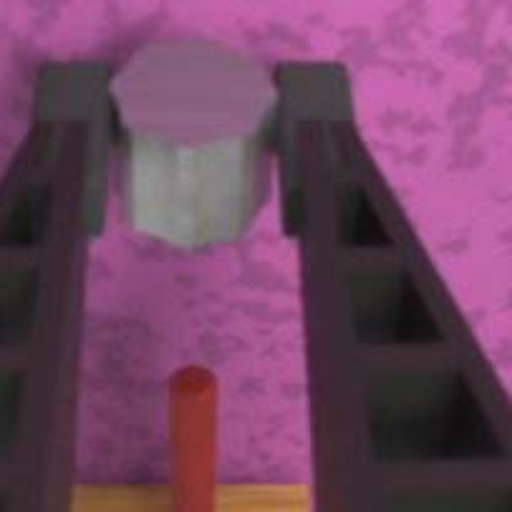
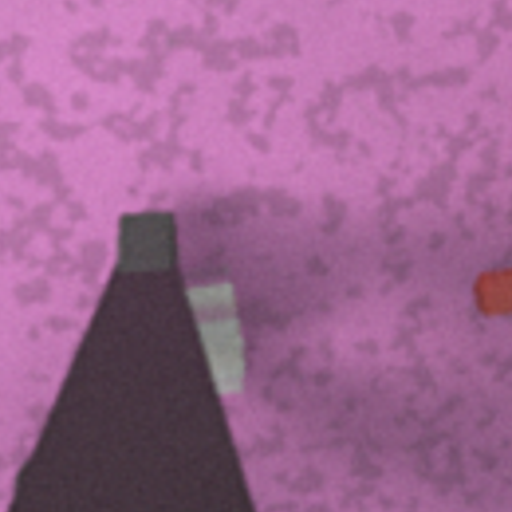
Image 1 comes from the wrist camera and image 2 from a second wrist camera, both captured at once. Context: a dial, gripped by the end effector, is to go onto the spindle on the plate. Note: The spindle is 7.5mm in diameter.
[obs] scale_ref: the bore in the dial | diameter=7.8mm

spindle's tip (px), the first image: (192, 380)
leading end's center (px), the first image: (193, 191)
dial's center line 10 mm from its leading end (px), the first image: (193, 134)
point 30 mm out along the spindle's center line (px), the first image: (192, 246)
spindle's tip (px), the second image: (478, 295)
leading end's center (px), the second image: (234, 327)
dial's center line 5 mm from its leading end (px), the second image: (203, 331)
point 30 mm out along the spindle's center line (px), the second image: (300, 319)
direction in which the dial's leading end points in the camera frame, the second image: [0.99, -0.12, 0.02]
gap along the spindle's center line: 40.6 mm
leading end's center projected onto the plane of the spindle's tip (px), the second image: (478, 295)
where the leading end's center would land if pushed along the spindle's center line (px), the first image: (193, 380)
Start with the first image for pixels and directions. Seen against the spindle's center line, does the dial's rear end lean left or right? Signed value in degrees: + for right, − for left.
0
